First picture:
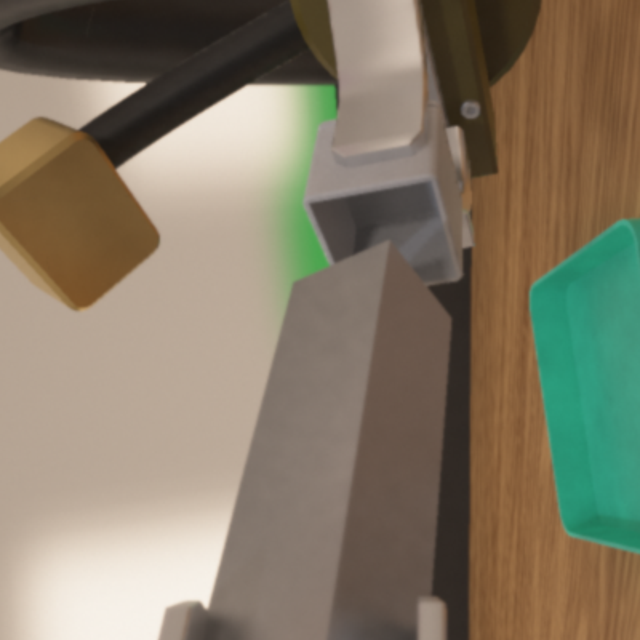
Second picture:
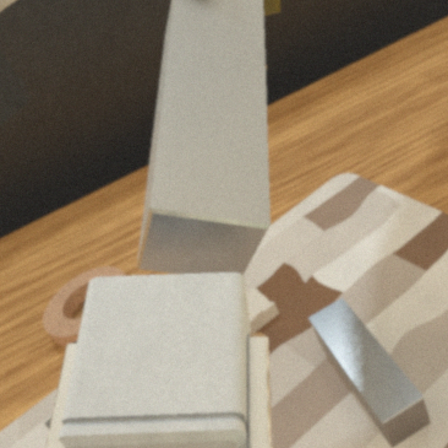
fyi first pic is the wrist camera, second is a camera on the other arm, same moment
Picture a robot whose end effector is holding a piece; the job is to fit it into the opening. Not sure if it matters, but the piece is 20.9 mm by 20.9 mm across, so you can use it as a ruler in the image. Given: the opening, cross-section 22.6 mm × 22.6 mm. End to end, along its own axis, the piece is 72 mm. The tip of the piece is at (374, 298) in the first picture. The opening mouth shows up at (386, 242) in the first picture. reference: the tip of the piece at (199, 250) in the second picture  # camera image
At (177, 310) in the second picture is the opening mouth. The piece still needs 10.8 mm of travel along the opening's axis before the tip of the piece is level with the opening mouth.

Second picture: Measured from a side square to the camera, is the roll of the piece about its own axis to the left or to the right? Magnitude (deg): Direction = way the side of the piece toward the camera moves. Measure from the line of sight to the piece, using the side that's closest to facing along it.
Right, 9°
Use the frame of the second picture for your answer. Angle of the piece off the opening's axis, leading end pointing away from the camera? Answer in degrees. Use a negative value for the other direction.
3
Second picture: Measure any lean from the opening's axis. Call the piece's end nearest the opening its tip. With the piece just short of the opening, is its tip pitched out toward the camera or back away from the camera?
Back away from the camera
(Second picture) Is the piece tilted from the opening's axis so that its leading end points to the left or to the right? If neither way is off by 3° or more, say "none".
none
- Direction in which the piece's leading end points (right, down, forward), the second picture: [0.03, 0.81, -0.58]
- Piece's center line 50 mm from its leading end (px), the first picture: (333, 543)
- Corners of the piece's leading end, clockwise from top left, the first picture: (298, 280), (389, 240), (447, 315), (361, 347)
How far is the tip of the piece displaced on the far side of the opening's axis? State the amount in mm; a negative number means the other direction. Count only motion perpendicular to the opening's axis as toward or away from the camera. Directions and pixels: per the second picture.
-3
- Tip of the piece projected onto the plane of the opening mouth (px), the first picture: (378, 259)
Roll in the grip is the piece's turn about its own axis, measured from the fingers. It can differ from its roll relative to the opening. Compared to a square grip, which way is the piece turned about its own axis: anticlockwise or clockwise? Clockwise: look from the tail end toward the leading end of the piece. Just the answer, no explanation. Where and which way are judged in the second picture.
Anticlockwise
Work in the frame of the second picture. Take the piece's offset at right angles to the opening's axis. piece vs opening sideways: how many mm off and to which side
3 mm, right
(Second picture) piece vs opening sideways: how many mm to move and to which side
3 mm, left
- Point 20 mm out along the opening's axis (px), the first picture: (379, 317)
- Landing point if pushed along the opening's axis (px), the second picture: (196, 302)
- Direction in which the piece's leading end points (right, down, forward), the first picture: [0.06, -0.80, 0.60]
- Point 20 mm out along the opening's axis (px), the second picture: (185, 219)
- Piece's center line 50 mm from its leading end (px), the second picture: (209, 66)
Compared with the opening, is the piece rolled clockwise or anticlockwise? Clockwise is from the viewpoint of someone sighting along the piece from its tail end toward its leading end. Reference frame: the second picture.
Anticlockwise
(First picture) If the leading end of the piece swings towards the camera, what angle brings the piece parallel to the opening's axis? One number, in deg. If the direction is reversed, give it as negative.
-1
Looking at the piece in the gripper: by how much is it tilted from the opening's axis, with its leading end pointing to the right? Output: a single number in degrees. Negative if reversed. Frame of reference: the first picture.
3
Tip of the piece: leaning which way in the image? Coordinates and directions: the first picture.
Right
